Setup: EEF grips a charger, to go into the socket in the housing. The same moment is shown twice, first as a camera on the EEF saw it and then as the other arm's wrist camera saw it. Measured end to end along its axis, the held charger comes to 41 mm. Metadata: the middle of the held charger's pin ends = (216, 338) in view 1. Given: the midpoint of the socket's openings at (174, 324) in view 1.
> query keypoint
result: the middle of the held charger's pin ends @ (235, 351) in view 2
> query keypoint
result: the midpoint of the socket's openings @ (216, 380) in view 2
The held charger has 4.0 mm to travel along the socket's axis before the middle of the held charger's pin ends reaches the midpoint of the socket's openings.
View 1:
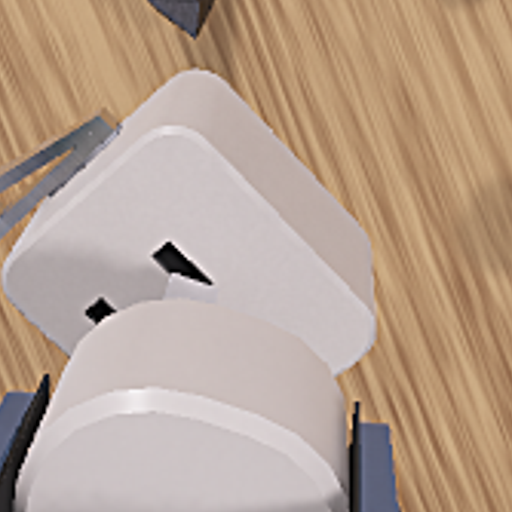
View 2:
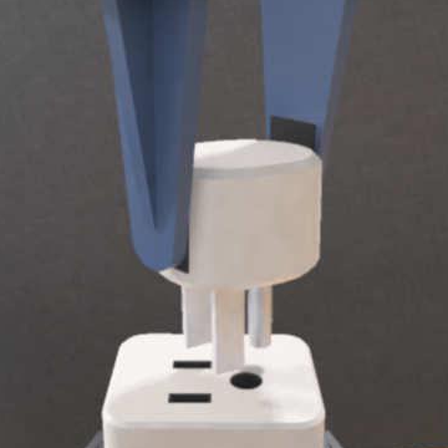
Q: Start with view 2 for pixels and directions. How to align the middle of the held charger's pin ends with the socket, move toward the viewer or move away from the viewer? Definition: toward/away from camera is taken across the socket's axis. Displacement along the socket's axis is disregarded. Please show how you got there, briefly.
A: View 2: leading end at (235, 351), socket at (216, 380)
View 1: leading end at (216, 338), socket at (174, 324)
Let g be the gap along the axis, d the offset away from view 2's camera, and s the offset to the right in view 2
s ≈ 3.7 mm
In view 2 it looks 5.8 mm out along the axis: 0.86 g + 0.51 d - 0.01 s = 5.8
In view 1 it looks 0.4 mm out along the axis: 0.5 g - 0.73 d + 0.47 s = 0.4
Solving: g = 4.1 mm, d = 4.6 mm
=> Toward

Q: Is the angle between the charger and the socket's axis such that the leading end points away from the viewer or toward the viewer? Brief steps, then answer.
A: If it were straight, the charger would be seen about 61° from end-on
It's seen about 63° from end-on
Its back end leans 63 - 61 = 2° away from the viewer, so its leading end points toward the viewer
=> Toward

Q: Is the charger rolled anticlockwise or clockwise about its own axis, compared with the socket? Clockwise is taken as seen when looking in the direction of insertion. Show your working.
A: Across its leading end, its midline runs from (199, 360) to (269, 342)
Matched to the socket, that would run from (195, 352) to (275, 351)
So it's rolled about 29° anticlockwise
=> Anticlockwise

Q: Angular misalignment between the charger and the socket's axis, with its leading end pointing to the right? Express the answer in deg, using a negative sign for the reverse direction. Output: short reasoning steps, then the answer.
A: Leading end at (235, 351)
30 mm back along its center line: (234, 209)
If it were straight, that would be at (237, 211)
The difference has a component of 2.9 px to the left
At about 5.24 px/mm, that's 2.9 / 5.24 = 0.6 mm
Its back end leans asin(0.6 / 30) = 1° that way, so its leading end points to the right
=> 1

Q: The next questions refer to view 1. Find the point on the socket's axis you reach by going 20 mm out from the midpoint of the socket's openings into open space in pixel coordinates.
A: (151, 407)

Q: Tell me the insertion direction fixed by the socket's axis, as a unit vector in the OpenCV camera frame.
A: [0.08, -0.43, 0.90]

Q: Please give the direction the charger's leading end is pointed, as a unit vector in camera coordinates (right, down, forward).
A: [0.06, -0.39, 0.92]

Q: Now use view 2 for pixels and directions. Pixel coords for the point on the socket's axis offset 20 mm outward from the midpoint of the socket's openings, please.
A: (216, 288)

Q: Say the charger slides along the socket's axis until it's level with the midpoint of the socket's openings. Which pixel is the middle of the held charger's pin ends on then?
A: (235, 368)

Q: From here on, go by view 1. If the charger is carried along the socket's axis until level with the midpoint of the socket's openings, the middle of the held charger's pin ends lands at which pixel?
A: (219, 323)

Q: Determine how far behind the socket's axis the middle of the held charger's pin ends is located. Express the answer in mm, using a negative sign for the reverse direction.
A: -1.7

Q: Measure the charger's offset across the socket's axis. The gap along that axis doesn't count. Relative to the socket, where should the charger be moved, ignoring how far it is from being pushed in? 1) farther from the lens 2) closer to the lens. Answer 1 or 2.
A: 1

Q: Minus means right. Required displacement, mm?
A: 5.8 mm

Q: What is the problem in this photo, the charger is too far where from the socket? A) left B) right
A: B
